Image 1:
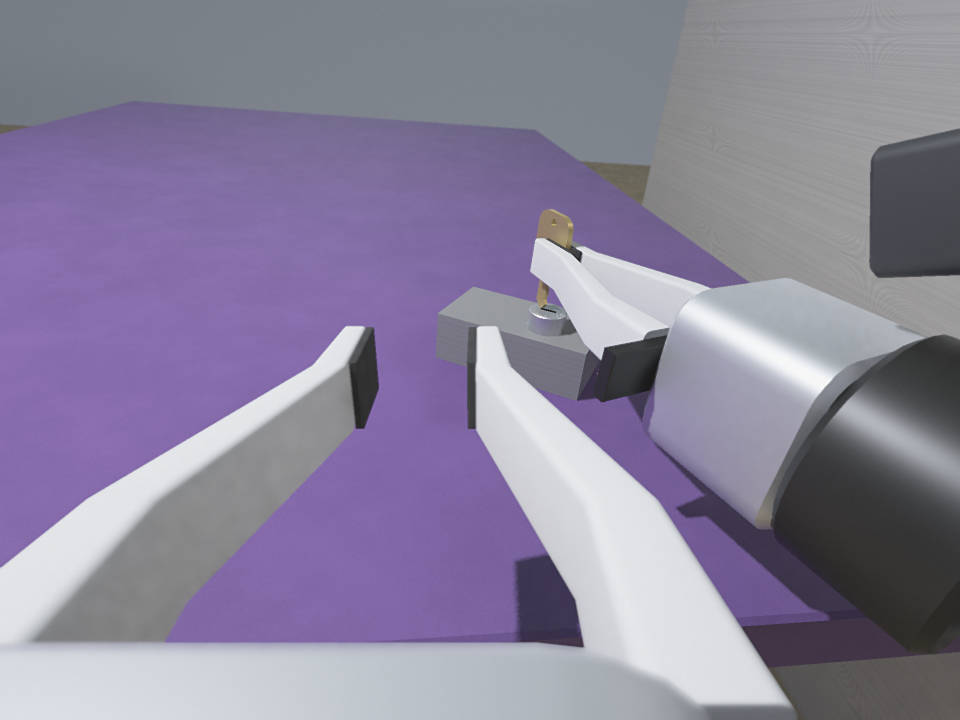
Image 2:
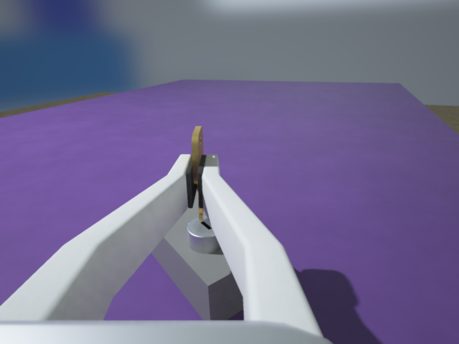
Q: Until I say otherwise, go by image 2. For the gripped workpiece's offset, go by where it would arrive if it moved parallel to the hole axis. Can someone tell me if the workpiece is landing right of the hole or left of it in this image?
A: It's landing left of it.
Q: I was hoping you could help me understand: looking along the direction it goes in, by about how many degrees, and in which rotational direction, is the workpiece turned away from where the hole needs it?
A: 37° clockwise
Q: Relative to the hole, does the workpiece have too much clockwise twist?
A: Yes.
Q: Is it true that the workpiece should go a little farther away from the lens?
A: No
